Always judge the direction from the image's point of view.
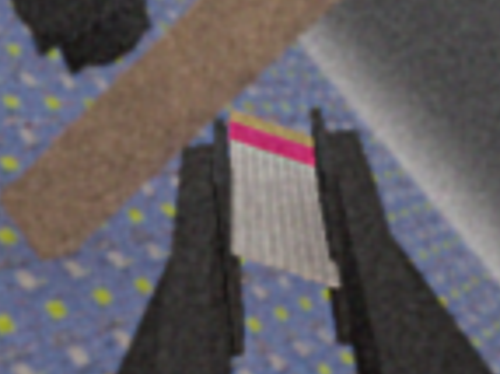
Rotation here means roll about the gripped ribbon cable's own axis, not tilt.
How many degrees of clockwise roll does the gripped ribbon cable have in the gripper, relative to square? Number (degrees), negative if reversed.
26
